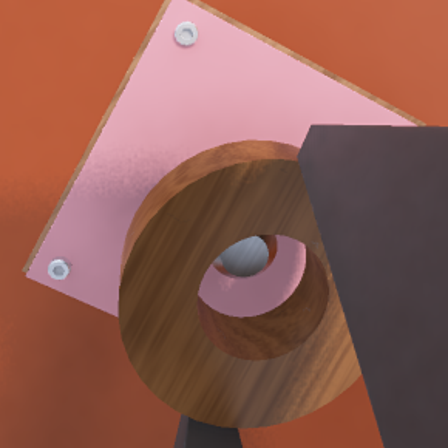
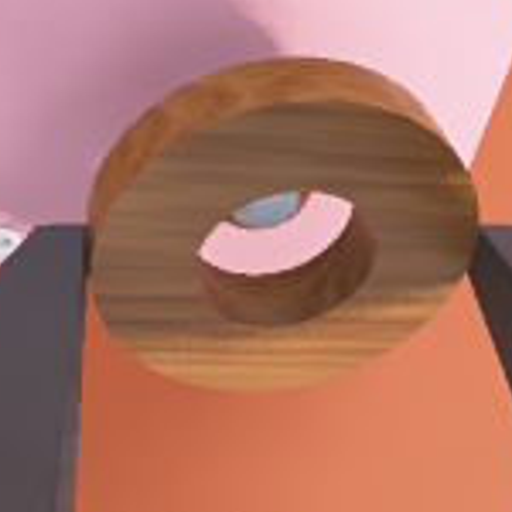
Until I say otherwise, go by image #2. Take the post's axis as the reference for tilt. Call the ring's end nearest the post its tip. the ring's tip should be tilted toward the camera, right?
no
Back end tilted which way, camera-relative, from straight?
Away from the camera.
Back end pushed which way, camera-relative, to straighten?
Toward the camera.
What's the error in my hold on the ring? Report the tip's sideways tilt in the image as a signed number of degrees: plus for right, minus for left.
-3°
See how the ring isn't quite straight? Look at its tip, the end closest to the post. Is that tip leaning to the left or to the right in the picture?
Left
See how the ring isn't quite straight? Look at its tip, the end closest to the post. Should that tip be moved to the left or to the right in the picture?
Right
